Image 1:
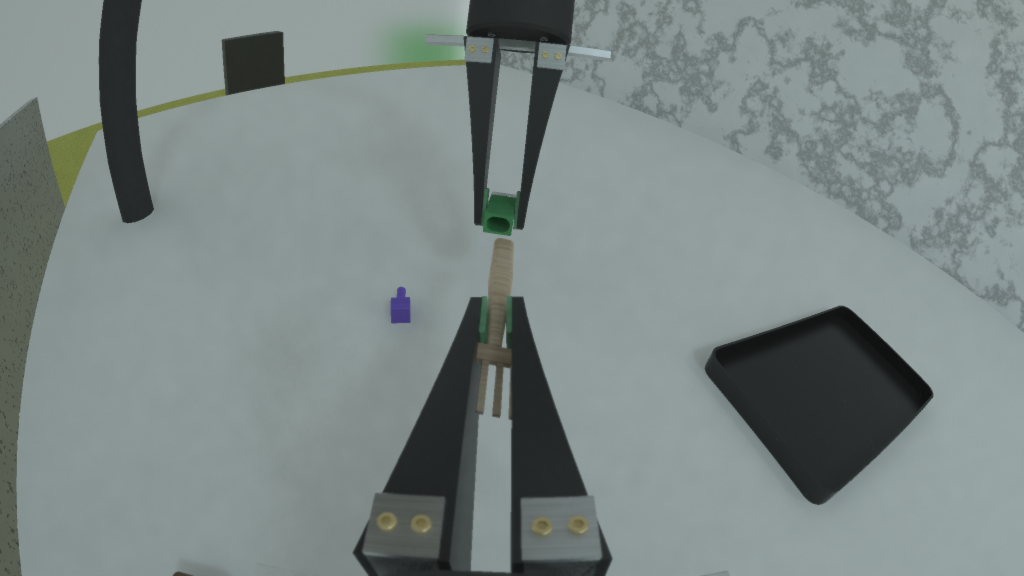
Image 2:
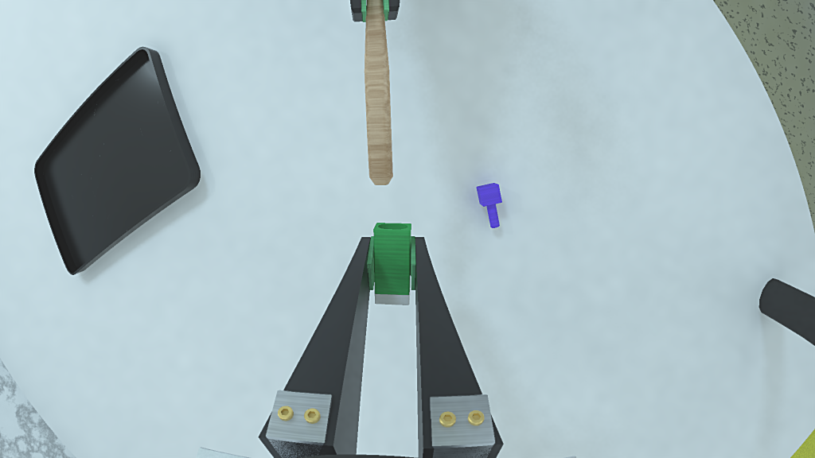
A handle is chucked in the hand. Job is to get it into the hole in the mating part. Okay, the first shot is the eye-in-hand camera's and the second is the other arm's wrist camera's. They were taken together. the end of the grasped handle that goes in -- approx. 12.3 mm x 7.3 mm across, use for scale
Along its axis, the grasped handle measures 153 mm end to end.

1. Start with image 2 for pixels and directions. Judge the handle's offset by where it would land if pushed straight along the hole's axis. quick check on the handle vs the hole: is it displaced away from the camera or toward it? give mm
away from the camera, 1.6 mm

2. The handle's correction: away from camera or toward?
Toward the camera.

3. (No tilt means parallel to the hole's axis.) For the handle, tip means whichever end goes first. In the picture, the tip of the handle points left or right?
right

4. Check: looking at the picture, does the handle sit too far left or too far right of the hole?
Too far left

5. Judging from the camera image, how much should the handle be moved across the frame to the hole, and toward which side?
5.9 mm toward the right

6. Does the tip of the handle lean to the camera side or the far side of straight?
It leans to the far side, by 5°.

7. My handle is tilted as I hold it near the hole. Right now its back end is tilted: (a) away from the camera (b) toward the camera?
b

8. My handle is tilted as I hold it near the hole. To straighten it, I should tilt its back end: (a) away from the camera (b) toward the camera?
a
